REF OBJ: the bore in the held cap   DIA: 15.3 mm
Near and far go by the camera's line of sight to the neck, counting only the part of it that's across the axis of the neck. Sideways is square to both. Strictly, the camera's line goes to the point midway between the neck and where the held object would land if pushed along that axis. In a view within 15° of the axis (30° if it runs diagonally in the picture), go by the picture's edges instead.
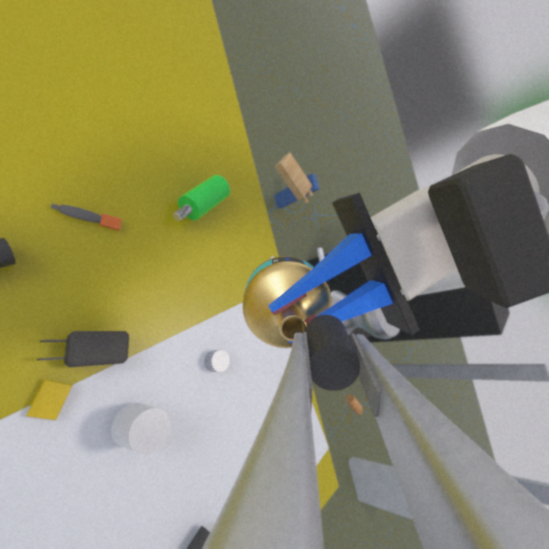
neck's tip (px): (293, 328)
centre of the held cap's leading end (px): (325, 333)
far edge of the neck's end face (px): (297, 340)
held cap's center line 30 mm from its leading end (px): (333, 367)
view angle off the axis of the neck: 24 degrees
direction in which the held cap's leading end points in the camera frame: [0.04, -0.25, 0.97]
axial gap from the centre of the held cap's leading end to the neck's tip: 0.004 m
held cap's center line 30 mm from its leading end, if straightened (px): (341, 365)
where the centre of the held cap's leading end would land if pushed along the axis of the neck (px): (323, 330)
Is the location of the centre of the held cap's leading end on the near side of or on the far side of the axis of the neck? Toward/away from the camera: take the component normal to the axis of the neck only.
far side
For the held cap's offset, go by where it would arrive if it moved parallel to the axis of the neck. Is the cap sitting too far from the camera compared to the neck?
Yes
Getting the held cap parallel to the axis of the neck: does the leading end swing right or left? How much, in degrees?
left, 6 degrees
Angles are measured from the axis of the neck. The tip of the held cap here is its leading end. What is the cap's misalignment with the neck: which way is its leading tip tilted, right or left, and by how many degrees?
Right, 6 degrees
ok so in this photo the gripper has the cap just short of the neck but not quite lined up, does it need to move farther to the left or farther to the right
farther to the left
